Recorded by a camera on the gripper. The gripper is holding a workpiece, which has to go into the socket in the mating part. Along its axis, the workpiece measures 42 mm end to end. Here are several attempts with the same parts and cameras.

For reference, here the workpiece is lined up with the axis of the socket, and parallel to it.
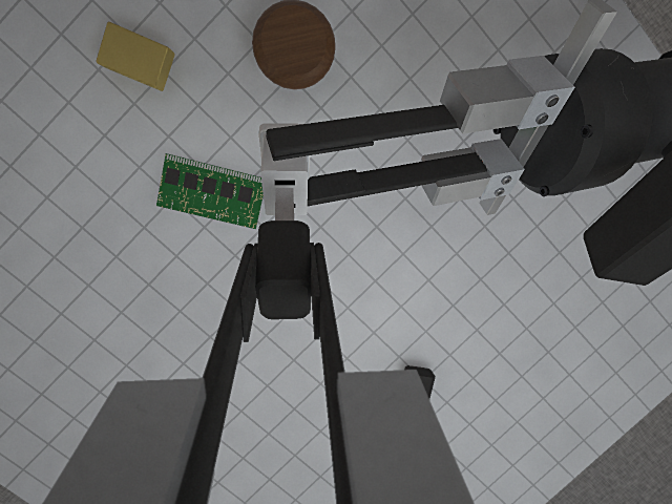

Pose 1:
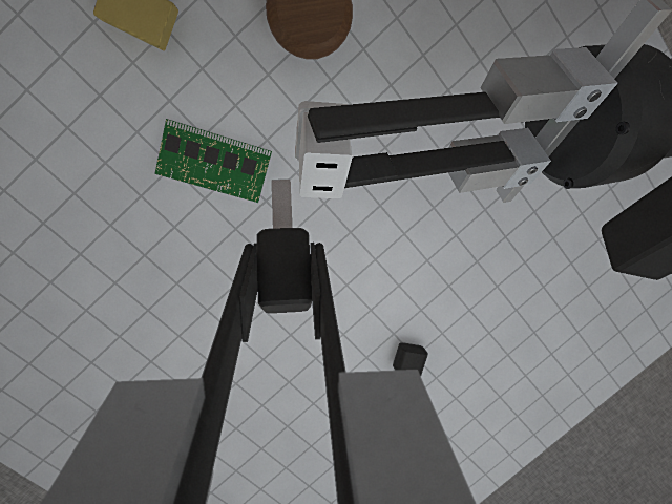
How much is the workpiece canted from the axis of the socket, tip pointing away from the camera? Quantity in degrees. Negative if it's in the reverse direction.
-16
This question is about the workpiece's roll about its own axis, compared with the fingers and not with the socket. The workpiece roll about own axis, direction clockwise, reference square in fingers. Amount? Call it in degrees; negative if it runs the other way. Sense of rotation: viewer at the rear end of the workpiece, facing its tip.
0
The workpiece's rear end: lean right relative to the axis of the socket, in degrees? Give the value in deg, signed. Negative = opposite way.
1
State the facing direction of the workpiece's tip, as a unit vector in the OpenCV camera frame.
[-0.07, -0.97, 0.24]
